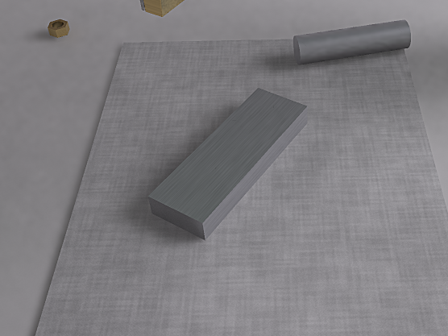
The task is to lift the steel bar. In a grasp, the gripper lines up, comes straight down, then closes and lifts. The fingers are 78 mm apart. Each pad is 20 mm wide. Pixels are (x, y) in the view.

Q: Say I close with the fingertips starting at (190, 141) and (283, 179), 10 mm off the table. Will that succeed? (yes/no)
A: yes
